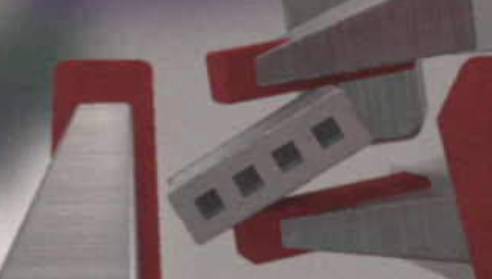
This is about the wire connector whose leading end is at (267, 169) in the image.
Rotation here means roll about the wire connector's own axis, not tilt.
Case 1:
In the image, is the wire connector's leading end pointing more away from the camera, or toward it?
toward
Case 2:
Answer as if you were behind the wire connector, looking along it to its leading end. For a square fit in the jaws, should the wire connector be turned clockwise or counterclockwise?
counterclockwise
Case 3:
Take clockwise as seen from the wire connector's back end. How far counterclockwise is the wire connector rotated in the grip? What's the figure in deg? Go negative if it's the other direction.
-23
